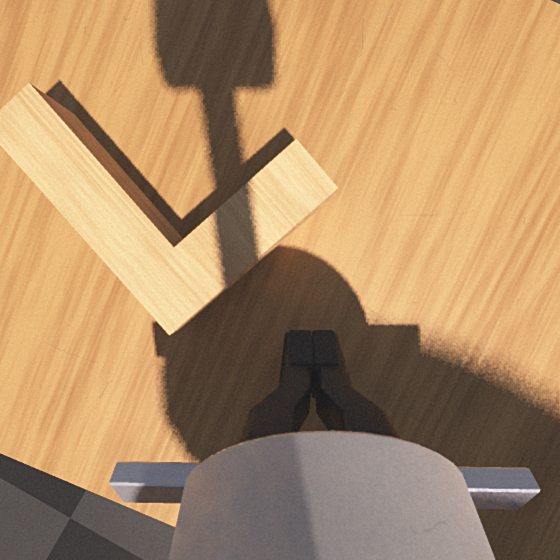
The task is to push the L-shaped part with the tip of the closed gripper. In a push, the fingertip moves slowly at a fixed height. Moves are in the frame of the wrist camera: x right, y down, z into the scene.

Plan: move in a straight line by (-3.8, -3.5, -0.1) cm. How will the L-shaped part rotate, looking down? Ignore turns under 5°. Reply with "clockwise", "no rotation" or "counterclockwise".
no rotation

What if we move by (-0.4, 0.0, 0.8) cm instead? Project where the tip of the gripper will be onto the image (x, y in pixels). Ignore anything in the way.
(299, 344)

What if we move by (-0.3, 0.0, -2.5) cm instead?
(309, 364)

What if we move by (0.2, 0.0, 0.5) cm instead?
(314, 345)
